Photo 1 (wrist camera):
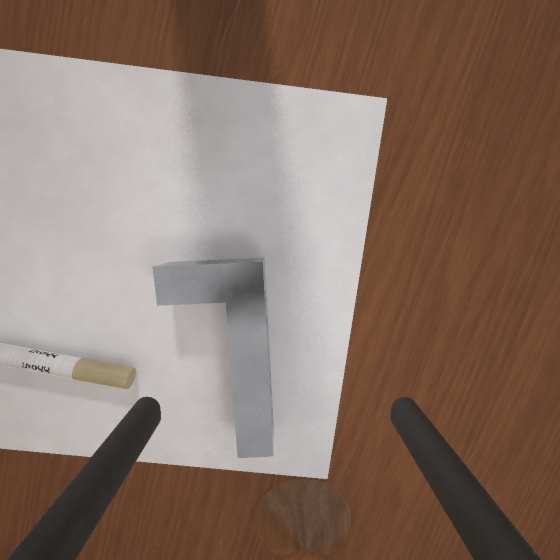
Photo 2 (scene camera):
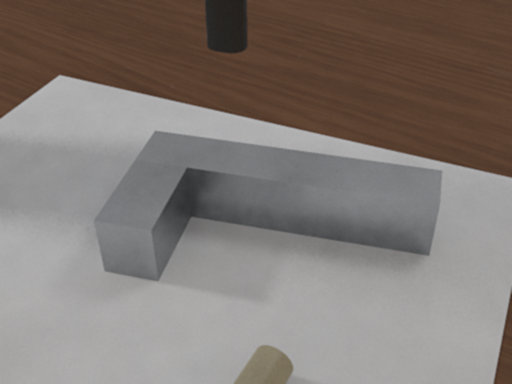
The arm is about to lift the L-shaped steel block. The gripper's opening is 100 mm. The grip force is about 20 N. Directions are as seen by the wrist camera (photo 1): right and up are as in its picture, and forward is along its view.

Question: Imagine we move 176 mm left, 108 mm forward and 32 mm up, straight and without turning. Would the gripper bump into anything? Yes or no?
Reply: Yes
